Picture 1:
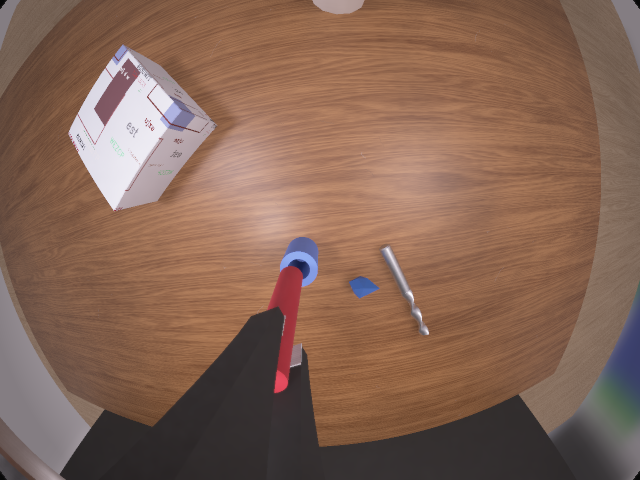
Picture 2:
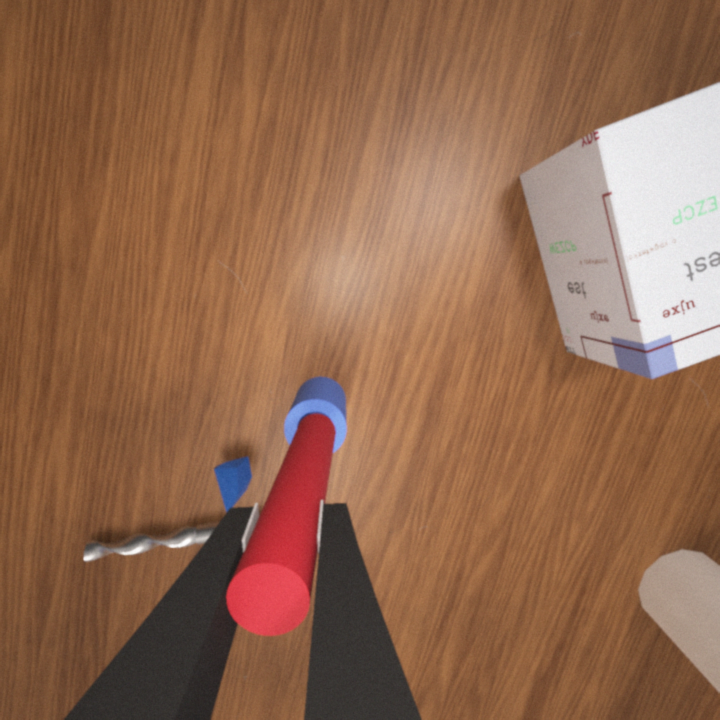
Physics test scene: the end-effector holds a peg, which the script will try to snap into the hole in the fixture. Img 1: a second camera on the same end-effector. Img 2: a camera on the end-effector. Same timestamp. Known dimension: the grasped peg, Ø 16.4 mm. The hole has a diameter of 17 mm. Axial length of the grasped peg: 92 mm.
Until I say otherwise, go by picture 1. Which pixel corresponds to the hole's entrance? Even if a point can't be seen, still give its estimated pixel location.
[298, 269]

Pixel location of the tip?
[291, 276]

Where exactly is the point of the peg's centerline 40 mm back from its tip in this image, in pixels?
[283, 308]

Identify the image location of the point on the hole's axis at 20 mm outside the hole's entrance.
[296, 280]

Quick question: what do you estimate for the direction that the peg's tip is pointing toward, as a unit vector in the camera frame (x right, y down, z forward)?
[0.00, -0.29, 0.96]

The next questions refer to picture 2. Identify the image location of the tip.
[316, 432]

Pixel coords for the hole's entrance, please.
[315, 429]

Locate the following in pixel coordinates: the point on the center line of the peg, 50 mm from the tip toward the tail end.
[299, 492]

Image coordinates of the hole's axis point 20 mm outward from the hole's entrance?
[312, 447]

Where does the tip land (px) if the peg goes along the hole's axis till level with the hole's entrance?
[318, 421]

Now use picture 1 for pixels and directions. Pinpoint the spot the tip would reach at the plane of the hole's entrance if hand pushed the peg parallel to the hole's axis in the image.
[293, 269]

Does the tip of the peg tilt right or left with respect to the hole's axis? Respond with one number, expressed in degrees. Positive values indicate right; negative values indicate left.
-0.6

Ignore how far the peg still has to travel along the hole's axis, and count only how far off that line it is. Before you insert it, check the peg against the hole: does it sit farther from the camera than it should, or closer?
Farther

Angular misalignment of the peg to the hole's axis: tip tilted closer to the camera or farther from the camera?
closer

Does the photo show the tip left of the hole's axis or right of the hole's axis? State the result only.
left

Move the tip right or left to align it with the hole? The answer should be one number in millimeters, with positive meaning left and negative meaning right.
-4
